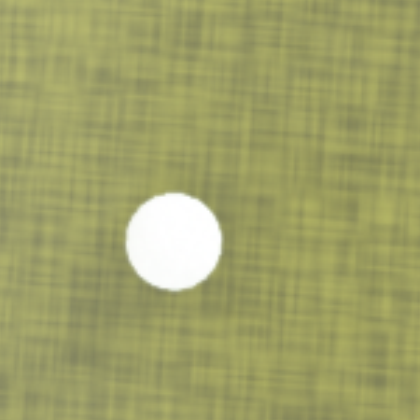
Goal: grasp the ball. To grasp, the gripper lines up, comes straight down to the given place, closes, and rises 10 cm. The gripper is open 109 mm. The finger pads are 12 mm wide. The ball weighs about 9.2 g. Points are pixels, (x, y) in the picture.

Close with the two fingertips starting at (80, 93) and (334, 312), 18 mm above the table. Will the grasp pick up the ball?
No
